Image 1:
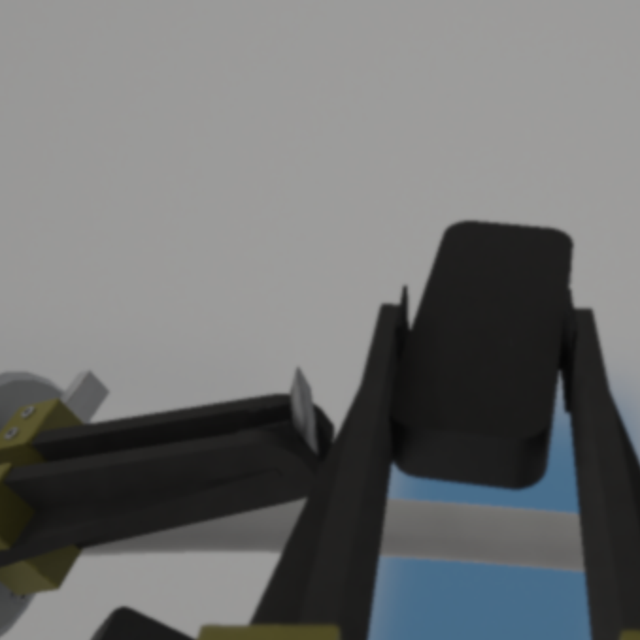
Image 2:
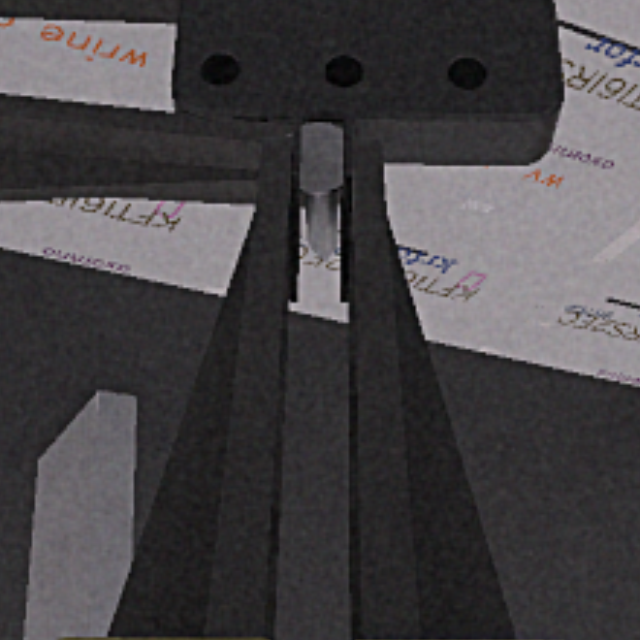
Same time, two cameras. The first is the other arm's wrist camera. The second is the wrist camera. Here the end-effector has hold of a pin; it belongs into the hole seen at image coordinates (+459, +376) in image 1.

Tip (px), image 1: x=297, y=367
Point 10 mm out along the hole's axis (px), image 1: x=460, y=406
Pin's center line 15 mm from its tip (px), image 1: x=303, y=413
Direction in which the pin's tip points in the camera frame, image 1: [0.05, -0.80, -0.59]
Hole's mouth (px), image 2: x=343, y=69
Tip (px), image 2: x=325, y=259
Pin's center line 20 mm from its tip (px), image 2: x=321, y=203
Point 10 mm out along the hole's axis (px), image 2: x=344, y=35
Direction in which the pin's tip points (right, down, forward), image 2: [0.00, 0.53, 0.85]
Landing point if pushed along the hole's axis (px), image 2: x=325, y=260
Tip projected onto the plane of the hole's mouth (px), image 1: x=297, y=366
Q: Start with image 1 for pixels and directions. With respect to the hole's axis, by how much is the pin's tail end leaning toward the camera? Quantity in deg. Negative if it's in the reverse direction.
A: 1
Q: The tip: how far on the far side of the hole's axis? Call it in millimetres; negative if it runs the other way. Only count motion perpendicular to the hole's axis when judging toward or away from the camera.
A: 9.4
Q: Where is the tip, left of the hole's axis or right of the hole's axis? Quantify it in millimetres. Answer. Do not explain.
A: 35.6 mm left
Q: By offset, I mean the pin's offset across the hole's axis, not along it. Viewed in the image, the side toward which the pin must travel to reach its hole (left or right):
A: Right
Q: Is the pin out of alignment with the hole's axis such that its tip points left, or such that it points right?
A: Right
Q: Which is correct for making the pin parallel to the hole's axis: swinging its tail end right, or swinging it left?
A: Right
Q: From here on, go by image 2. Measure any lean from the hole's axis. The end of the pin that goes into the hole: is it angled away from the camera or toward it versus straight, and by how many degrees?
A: Away from the camera, 2°
